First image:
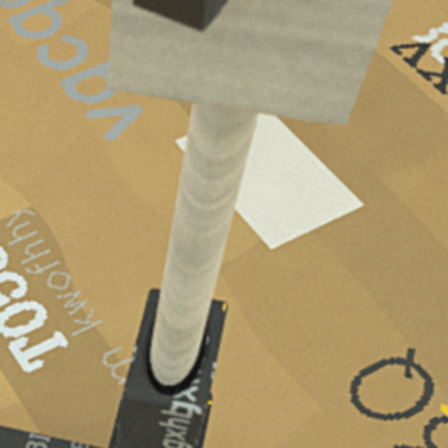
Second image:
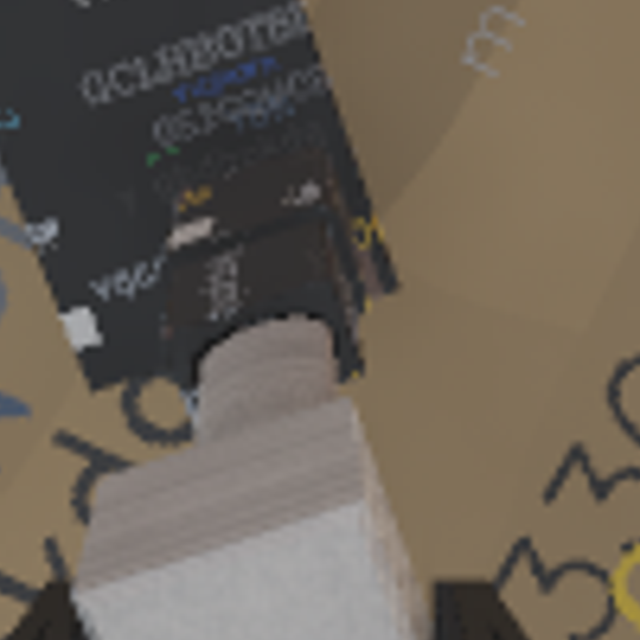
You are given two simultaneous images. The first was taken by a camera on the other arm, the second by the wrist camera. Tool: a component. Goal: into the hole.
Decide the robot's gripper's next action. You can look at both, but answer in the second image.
It's lined up and straight, so slide it straight in.
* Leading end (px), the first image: (176, 342)
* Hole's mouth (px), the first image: (177, 346)
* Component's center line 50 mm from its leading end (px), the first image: (240, 37)
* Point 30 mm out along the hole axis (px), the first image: (208, 198)
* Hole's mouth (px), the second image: (262, 356)
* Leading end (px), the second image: (266, 353)
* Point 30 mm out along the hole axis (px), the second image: (261, 458)
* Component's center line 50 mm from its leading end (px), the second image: (268, 549)
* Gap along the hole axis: 0.2 mm
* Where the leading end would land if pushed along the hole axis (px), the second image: (266, 352)
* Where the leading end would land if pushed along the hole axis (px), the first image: (175, 343)
